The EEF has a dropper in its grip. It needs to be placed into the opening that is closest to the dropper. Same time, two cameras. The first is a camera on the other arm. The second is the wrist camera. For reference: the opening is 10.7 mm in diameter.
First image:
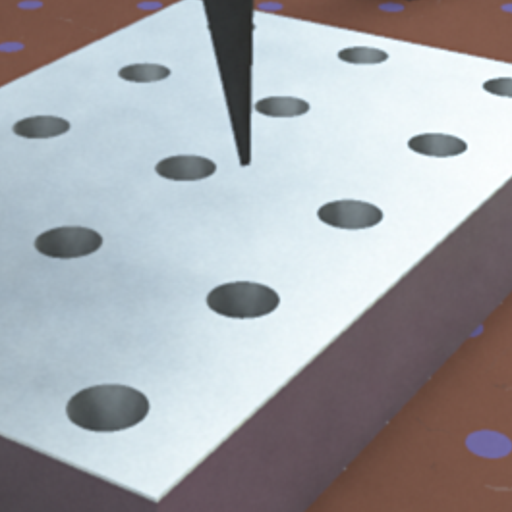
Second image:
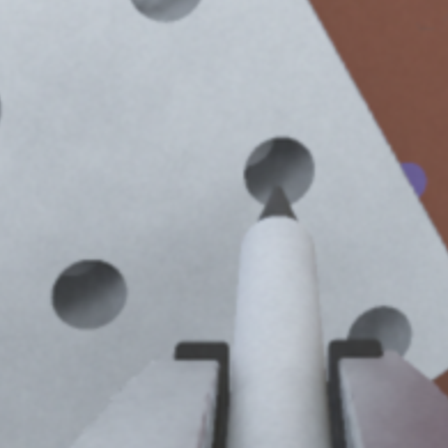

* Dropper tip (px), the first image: (245, 164)
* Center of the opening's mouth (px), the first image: (243, 299)
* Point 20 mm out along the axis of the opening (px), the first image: (245, 166)
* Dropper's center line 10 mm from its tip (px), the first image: (237, 88)
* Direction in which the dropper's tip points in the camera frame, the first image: [0.12, 0.87, 0.48]
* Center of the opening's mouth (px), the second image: (279, 172)
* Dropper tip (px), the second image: (277, 191)
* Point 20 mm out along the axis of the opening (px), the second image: (319, 213)
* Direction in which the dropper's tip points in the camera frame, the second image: [-0.05, -0.26, 0.96]
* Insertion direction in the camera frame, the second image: [-0.31, -0.25, 0.92]
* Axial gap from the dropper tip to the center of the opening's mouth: 17.7 mm
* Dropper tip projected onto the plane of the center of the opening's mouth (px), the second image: (245, 156)
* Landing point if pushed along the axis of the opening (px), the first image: (243, 279)
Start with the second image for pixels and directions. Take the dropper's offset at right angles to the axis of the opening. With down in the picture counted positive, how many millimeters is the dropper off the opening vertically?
-2.8 mm
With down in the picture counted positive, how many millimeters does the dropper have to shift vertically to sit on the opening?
2.8 mm
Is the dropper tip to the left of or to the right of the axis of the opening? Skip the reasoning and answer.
Left
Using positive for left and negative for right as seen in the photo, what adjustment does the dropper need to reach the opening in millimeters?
-5.0 mm
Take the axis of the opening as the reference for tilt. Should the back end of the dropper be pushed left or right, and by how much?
Right, 15°
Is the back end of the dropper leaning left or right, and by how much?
Left, 15°
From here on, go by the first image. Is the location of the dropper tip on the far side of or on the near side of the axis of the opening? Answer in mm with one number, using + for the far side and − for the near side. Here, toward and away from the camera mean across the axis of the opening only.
5.7
